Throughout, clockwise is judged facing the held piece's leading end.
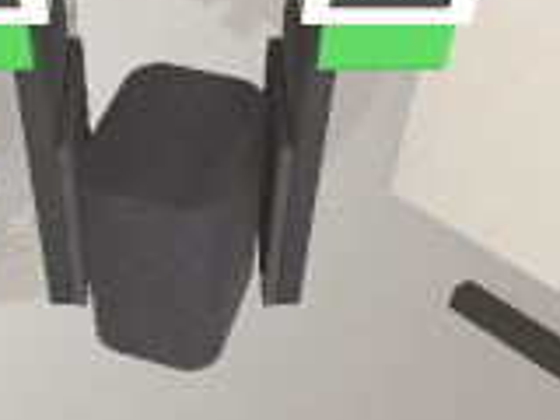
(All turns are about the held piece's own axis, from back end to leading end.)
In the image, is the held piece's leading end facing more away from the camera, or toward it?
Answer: away
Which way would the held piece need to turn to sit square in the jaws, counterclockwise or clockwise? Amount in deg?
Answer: clockwise, 19 deg
